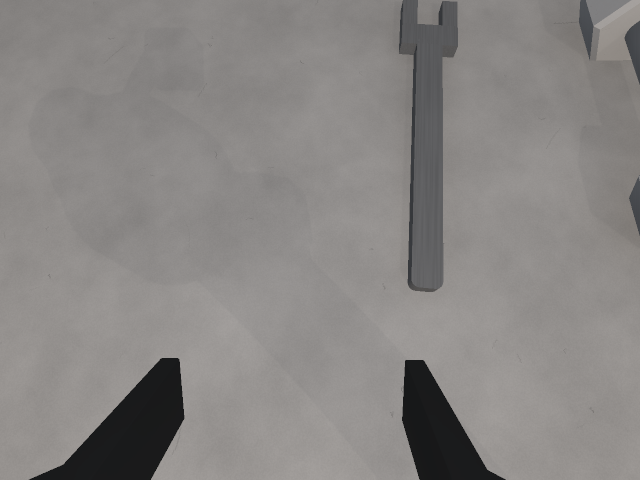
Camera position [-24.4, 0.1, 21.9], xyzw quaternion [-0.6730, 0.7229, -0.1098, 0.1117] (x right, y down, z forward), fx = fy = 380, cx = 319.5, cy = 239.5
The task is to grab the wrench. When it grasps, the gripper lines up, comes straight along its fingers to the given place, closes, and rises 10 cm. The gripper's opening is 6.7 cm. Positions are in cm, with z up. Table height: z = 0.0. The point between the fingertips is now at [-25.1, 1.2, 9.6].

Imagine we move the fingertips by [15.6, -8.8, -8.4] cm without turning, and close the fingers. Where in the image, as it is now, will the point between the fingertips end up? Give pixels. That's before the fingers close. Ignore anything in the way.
[428, 110]

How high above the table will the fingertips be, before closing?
1.2 cm

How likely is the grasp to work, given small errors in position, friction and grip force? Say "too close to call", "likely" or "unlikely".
likely
